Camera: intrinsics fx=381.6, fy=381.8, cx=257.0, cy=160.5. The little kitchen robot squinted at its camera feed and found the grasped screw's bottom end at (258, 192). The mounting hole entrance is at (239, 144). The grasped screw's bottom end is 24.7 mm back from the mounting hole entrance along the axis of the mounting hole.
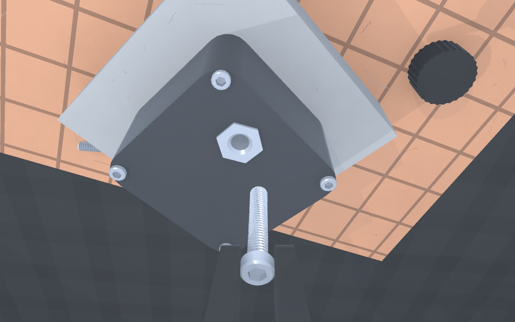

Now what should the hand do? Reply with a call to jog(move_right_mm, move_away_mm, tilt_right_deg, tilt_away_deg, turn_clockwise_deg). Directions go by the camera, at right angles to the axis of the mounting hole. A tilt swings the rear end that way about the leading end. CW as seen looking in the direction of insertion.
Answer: jog(-7.4, -3.4, 1, 5, 0)
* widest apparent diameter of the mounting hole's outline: 19 px
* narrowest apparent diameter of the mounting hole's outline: 16 px
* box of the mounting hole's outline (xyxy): [230, 136, 249, 152]
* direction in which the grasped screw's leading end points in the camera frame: [0.01, -0.52, 0.86]
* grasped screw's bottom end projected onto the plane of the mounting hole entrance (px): (258, 152)
